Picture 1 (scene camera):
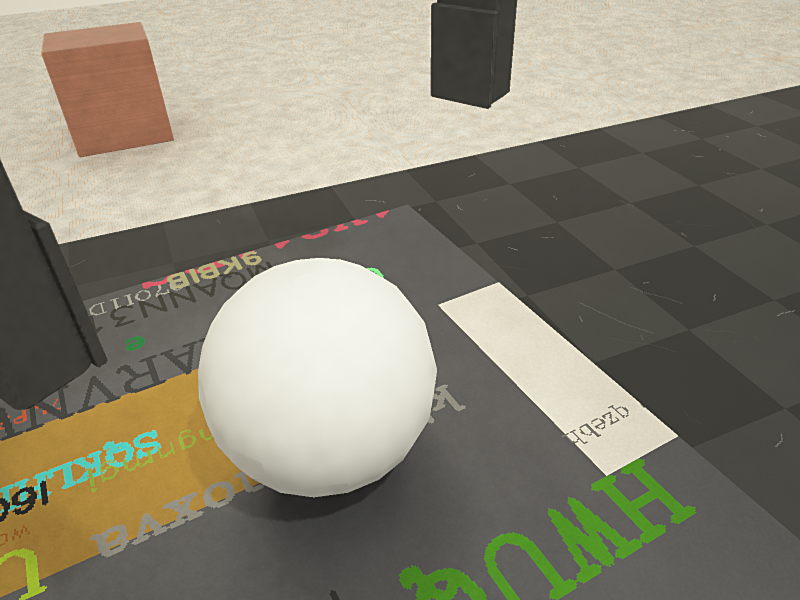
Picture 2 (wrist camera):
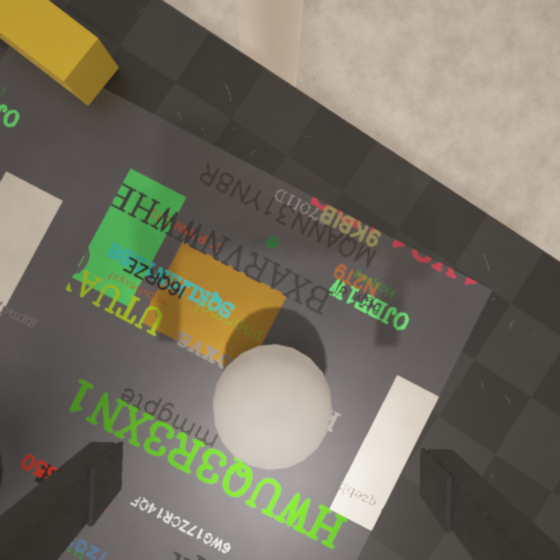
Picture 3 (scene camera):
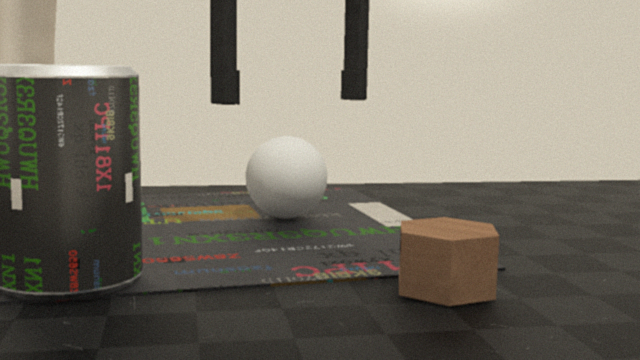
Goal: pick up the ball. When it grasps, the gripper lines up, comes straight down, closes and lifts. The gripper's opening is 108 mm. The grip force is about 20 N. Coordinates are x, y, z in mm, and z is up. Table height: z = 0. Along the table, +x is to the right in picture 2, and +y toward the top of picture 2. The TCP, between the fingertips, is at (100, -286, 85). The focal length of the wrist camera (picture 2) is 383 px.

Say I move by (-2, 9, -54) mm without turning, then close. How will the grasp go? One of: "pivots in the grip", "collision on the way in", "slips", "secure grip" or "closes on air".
secure grip

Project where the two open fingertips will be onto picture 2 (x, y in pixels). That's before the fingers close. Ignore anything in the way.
(161, 398) and (375, 403)

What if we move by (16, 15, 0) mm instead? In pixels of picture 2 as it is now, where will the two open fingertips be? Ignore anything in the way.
(168, 421) and (463, 428)

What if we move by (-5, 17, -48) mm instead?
(152, 385) and (372, 390)

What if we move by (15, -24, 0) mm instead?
(163, 532) and (460, 538)
